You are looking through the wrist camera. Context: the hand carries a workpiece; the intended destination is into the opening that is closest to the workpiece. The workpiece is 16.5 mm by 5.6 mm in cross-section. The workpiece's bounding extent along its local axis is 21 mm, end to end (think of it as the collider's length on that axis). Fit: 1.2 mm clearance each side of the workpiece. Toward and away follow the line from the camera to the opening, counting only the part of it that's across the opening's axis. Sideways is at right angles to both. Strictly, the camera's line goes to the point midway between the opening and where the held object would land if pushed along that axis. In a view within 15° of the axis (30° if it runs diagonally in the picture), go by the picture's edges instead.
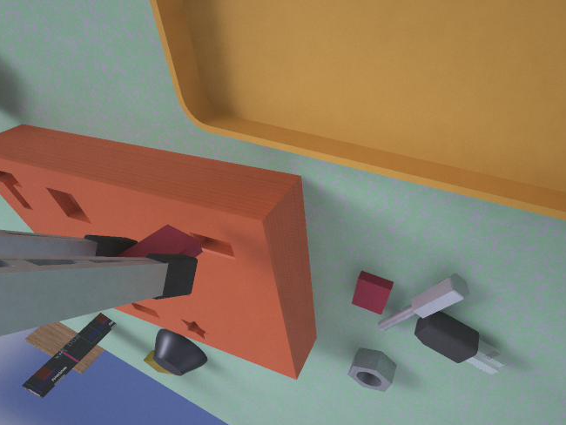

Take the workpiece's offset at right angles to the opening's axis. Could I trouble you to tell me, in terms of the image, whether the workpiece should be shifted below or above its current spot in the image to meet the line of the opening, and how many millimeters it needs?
Below, 9.2 mm
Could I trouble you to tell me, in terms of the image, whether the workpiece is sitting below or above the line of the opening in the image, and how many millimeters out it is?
Above, 9.2 mm
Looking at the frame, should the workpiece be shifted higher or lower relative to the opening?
Lower
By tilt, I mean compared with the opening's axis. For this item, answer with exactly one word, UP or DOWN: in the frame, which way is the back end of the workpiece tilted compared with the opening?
UP
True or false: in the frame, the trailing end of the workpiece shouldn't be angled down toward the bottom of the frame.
False
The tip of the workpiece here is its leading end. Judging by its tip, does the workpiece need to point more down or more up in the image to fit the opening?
up
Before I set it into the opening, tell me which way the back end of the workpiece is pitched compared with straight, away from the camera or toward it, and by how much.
Away from the camera by 8°
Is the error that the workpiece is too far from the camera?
No
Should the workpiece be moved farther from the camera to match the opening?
Yes
